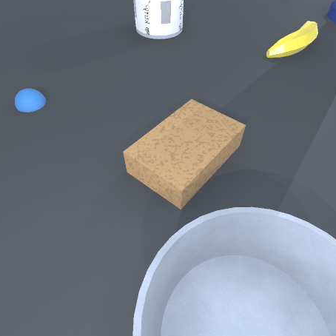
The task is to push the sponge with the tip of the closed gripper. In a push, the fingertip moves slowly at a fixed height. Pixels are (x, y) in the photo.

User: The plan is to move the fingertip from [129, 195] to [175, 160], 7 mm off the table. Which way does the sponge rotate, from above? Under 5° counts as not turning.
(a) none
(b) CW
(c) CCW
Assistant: a
